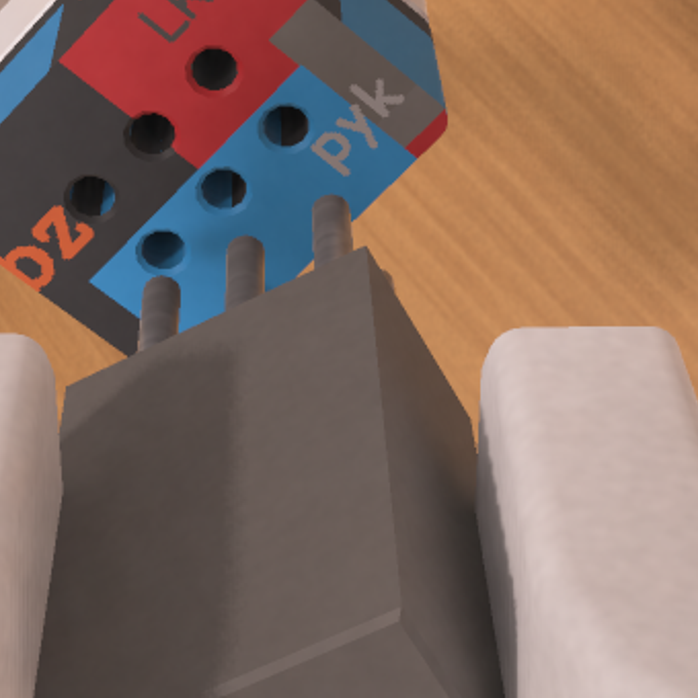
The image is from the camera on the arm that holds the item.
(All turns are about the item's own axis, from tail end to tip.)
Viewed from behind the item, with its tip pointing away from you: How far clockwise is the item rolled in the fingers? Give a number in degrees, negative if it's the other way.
-28

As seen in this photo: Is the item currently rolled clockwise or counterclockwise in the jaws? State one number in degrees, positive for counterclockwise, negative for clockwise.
+28
